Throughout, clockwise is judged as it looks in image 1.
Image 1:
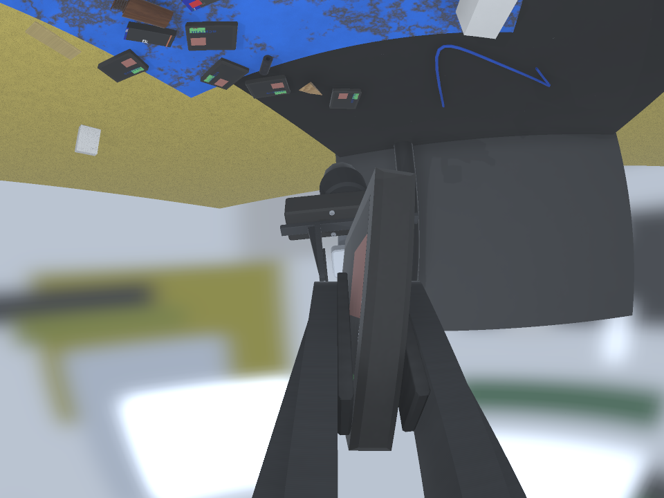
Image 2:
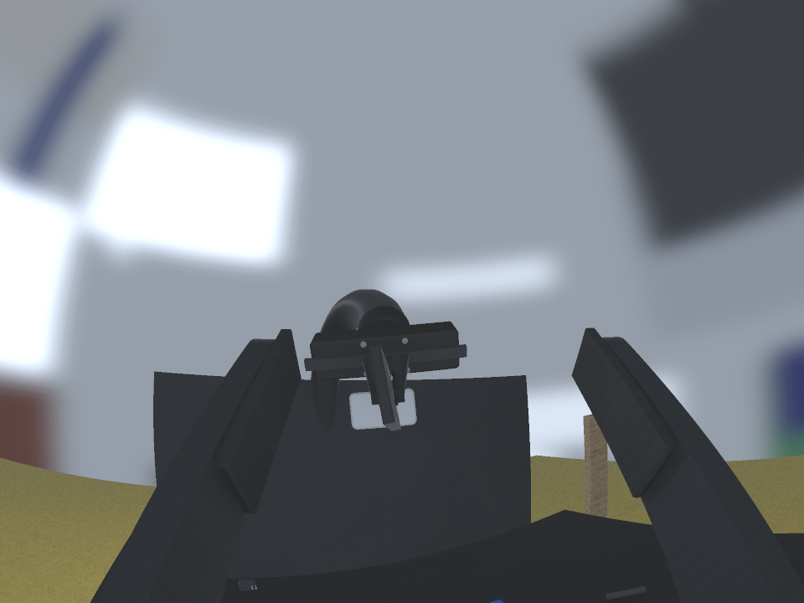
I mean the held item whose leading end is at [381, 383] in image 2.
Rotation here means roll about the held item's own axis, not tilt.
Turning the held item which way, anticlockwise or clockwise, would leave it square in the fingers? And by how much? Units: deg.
Anticlockwise, 5.7 degrees
